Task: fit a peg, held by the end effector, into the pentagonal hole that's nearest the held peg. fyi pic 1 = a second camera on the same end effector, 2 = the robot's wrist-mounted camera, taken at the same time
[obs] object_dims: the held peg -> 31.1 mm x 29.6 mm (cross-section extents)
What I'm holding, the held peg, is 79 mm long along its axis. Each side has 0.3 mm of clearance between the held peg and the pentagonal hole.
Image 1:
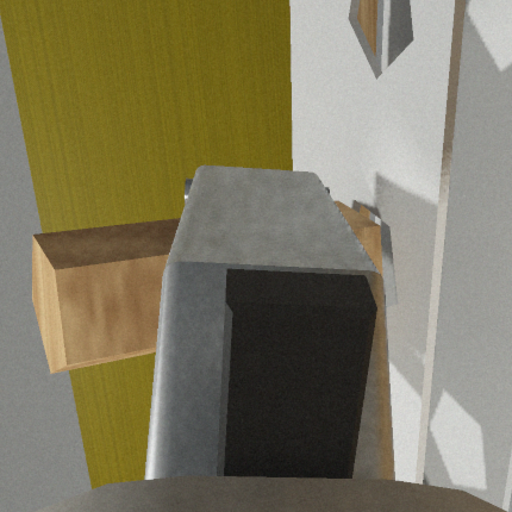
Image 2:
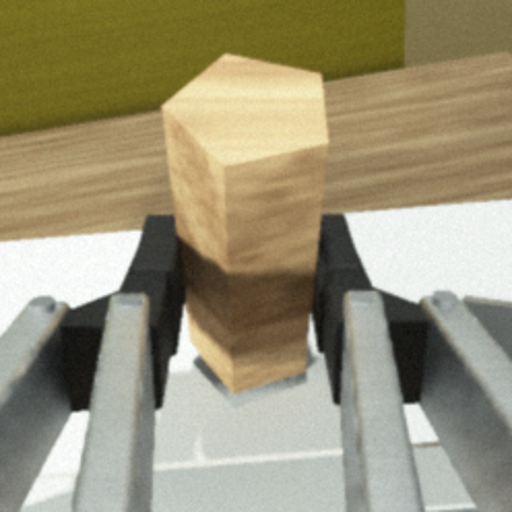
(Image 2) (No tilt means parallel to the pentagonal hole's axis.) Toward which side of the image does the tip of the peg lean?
Left
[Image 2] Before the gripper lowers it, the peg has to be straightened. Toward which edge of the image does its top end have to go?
Left
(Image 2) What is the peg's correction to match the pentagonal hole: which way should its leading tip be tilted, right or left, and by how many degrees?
Right, 5 degrees
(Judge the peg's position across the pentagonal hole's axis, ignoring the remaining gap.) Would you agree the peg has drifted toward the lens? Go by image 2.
No
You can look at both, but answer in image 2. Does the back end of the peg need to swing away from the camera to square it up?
Yes
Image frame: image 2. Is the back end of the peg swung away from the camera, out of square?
No
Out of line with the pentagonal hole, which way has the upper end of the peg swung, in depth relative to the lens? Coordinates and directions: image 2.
Toward the lens
